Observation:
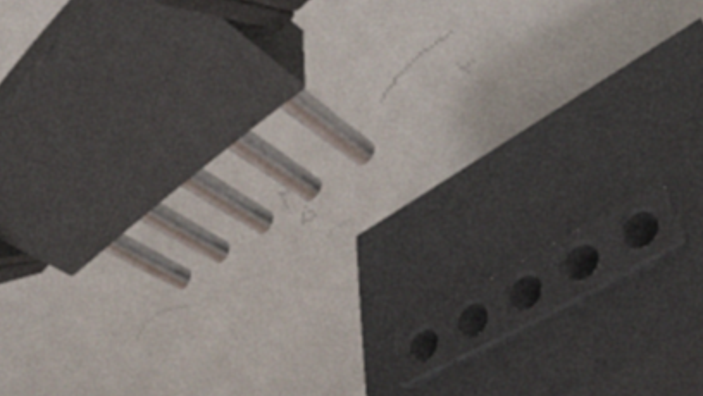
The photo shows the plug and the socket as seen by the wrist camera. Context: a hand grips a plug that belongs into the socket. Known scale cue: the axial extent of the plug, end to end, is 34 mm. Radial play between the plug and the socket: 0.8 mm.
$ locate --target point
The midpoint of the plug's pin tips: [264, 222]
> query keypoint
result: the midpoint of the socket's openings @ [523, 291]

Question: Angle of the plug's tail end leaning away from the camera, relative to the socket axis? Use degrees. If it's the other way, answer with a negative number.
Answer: -3

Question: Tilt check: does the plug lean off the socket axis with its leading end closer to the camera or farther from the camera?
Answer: Farther

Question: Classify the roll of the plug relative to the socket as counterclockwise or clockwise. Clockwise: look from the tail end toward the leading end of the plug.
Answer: Counterclockwise

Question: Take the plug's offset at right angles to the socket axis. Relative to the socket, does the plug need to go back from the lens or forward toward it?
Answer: Forward toward the lens, 19 mm.

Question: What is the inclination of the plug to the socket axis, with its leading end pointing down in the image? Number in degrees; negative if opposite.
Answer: 0

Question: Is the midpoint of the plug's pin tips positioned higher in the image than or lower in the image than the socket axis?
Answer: Lower

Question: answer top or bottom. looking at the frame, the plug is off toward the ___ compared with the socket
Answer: bottom

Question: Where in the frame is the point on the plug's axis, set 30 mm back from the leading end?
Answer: [55, 87]

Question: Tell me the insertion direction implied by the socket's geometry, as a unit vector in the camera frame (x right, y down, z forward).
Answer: [0.59, 0.51, 0.63]

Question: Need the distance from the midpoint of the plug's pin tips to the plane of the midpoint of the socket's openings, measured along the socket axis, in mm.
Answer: 24 mm

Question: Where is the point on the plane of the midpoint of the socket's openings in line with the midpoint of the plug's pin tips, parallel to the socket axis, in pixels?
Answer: [394, 299]

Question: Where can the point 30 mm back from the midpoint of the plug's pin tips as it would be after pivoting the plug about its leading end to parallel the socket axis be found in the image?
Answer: [54, 84]
